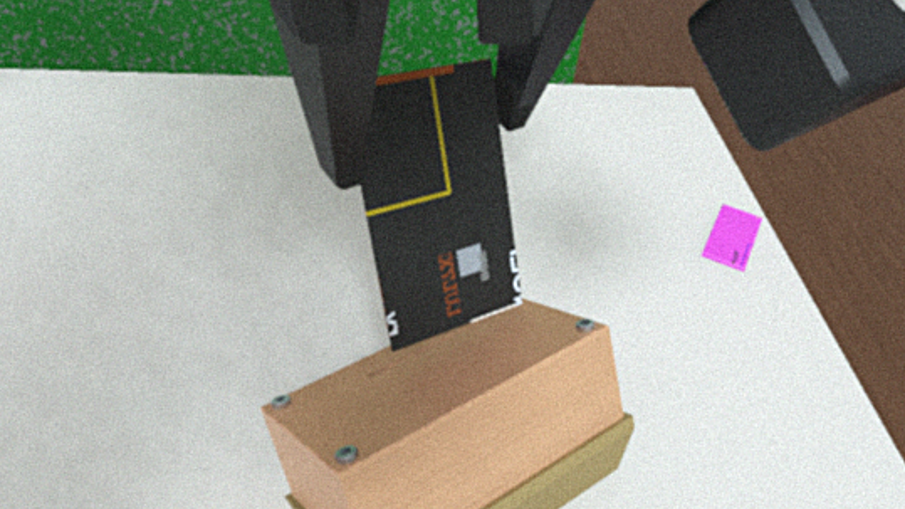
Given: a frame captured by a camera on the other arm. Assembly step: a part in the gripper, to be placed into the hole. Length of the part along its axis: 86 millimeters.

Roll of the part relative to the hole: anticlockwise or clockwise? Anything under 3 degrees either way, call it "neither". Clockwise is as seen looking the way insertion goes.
neither
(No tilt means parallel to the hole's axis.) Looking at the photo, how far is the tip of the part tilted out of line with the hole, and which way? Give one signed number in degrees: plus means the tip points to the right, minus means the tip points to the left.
-5°
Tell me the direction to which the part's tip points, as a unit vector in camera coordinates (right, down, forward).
[0.13, 0.94, 0.33]
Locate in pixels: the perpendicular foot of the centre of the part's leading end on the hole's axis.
(435, 333)
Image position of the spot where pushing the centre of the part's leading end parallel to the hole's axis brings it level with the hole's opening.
(462, 335)
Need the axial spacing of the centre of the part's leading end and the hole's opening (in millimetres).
3.6 mm
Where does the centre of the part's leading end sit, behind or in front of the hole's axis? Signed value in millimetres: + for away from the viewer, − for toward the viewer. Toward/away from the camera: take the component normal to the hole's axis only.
0.2
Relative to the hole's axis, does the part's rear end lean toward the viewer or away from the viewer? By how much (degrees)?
Away, 3 degrees
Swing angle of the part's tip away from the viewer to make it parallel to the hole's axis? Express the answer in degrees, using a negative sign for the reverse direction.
3
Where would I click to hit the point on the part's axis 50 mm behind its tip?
(438, 183)
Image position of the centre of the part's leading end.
(460, 326)
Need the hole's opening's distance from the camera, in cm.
27.5 cm
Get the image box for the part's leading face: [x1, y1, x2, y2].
[395, 304, 519, 350]
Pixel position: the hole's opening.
(437, 342)
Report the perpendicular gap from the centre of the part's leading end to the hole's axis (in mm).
9.0 mm
